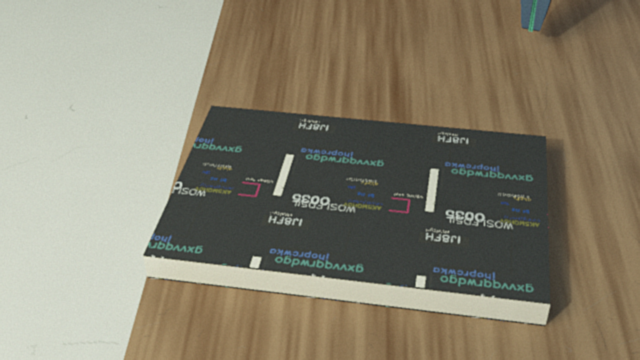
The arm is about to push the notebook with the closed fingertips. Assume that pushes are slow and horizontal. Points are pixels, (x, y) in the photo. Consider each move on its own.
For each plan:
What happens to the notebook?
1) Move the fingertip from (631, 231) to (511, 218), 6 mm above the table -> It slides along with almost no turn.
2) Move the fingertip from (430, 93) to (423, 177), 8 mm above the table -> It slides, and turns clockwise by about 20° (seen from above).
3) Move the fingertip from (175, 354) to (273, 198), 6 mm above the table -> It slides, and turns clockwise by about 25° (seen from above).
